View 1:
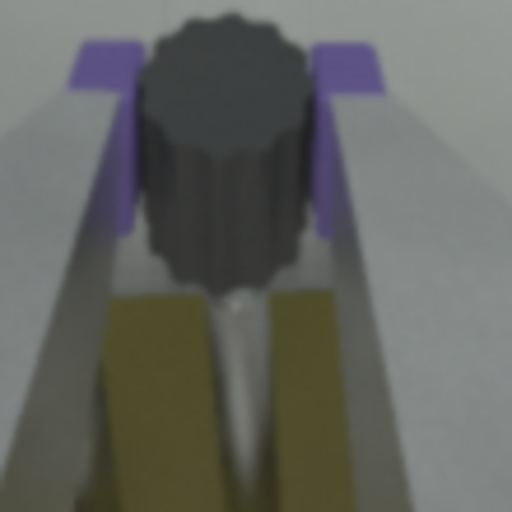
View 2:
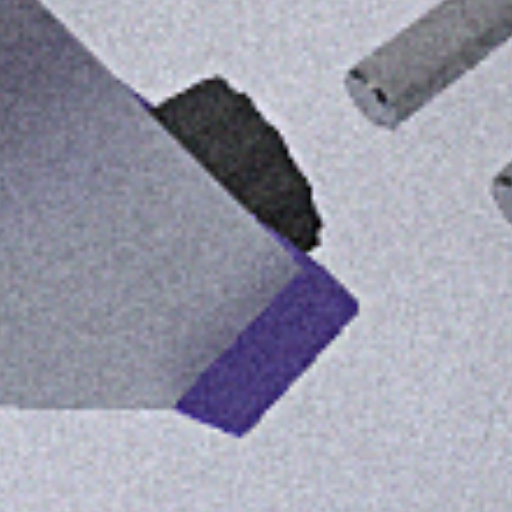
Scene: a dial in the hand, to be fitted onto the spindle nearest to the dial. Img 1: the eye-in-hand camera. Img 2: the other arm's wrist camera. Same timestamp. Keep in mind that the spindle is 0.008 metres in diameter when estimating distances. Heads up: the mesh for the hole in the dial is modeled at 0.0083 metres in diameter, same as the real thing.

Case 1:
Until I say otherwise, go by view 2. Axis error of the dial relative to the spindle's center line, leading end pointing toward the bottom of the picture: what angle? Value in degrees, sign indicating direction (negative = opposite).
6.2
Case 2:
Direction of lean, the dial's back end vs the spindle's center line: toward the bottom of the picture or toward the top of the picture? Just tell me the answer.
up
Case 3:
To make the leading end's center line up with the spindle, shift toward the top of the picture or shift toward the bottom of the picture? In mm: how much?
1.6 mm down
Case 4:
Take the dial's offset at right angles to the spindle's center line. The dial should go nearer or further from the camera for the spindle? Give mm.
Further, 2.0 mm.
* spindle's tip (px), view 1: (233, 277)
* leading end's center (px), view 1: (226, 215)
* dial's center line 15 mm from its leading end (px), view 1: (226, 125)
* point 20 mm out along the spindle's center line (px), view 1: (223, 152)
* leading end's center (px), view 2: (262, 163)
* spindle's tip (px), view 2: (367, 102)
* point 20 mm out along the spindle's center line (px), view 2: (210, 222)
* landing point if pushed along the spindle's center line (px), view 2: (362, 87)
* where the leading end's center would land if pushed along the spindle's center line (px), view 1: (233, 296)
